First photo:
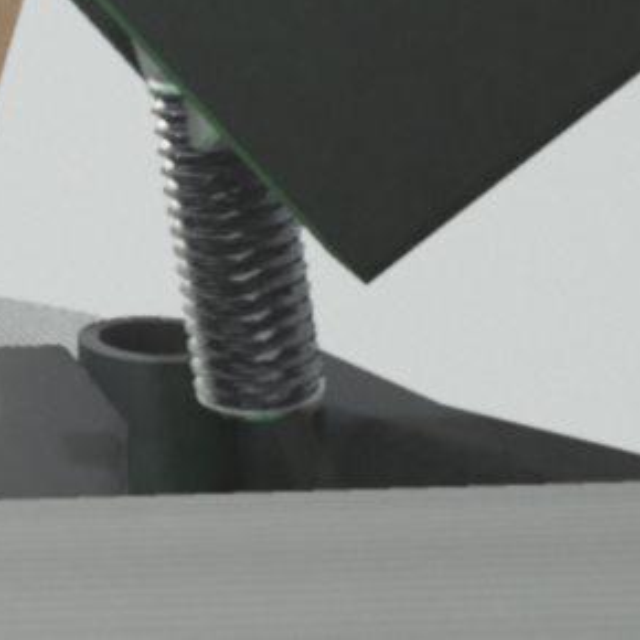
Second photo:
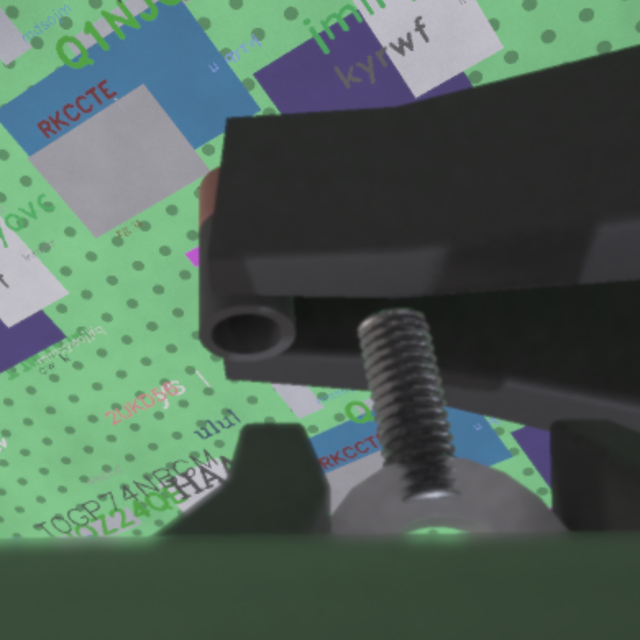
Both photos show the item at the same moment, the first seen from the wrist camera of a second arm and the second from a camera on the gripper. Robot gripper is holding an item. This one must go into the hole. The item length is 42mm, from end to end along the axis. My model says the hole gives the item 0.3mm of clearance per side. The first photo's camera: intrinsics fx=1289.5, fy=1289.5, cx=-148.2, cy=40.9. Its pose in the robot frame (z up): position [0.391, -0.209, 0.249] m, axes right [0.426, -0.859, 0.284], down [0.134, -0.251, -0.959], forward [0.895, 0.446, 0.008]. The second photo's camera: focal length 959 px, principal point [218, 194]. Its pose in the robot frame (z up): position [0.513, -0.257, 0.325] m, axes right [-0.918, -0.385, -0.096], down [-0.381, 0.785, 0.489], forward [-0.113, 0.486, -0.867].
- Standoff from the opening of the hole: 1.5 mm

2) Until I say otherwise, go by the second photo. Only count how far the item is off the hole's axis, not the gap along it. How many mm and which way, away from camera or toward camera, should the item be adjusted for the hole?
2.0 mm away from the camera.

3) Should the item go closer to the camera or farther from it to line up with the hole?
Farther
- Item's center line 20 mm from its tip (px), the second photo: [427, 498]
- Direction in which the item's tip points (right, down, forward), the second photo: [-0.08, -0.82, 0.56]
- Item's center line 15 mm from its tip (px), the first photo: [225, 163]
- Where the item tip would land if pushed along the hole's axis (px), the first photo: [260, 417]
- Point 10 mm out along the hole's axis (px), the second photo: [249, 409]
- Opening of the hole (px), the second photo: [246, 334]
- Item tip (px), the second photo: [391, 323]

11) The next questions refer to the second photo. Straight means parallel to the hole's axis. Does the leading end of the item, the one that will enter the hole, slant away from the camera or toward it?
toward

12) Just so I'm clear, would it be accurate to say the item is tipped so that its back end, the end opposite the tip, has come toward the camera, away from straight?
No
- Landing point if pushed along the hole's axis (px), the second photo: [390, 312]
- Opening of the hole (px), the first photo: [154, 337]
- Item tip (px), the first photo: [260, 394]

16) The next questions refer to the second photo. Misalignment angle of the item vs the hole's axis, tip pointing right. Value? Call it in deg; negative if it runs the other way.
-3

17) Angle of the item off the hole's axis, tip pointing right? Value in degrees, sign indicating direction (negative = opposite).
-3

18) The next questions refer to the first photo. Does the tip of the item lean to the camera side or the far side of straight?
It leans to the far side, by 6°.

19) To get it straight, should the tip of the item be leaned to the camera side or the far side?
Lean it 6° to the camera side.
